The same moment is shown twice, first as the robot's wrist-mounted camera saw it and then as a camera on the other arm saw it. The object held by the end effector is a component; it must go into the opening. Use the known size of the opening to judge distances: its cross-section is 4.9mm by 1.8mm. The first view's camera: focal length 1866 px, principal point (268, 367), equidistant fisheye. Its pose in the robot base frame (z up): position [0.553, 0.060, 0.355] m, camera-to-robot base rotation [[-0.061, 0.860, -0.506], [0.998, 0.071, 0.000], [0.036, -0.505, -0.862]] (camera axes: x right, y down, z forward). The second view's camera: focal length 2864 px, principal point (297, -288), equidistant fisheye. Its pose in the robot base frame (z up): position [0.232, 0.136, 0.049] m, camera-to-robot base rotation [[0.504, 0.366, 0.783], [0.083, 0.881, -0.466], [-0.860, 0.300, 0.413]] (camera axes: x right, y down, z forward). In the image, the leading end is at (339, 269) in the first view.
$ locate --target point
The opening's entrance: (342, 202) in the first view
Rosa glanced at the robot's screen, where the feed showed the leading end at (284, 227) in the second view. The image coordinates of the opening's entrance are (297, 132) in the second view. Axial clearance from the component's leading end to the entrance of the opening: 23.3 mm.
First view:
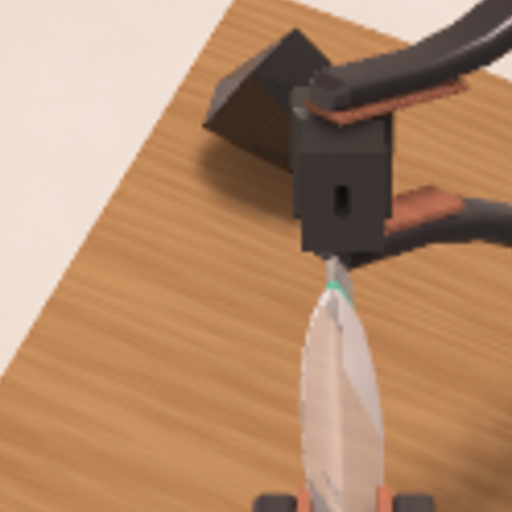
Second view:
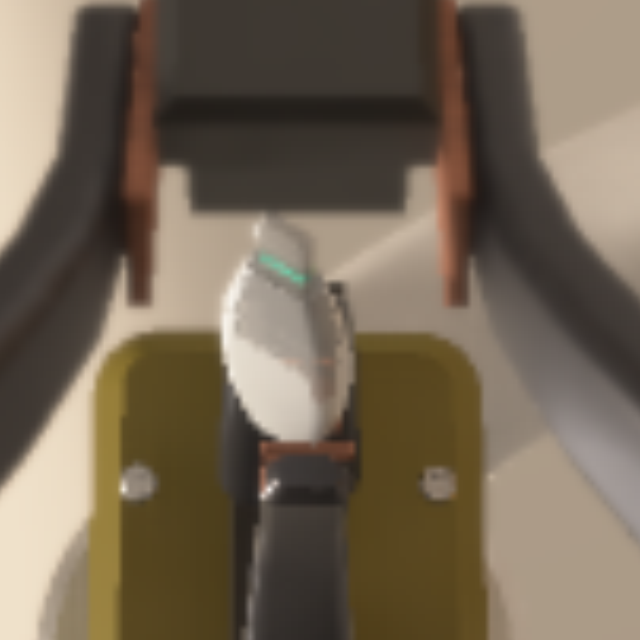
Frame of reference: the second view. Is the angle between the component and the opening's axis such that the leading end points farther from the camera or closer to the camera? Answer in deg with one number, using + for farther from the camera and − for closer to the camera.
0

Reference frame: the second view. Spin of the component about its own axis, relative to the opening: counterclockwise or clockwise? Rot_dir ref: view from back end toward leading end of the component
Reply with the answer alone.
counterclockwise

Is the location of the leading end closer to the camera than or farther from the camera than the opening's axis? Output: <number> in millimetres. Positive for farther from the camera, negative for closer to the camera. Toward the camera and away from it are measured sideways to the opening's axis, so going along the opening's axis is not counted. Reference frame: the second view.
0.4

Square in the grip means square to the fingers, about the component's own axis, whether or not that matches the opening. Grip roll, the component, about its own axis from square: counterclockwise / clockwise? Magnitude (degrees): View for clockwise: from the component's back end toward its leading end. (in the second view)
counterclockwise, 32 degrees
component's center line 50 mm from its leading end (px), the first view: (343, 476)
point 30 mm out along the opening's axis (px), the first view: (343, 299)
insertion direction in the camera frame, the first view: [0.03, -0.49, 0.87]
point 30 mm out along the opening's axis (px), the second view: (297, 258)
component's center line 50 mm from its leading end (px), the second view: (287, 392)
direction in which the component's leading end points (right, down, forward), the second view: [0.00, -0.47, -0.88]
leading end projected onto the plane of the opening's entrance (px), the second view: (283, 127)
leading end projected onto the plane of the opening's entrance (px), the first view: (339, 196)
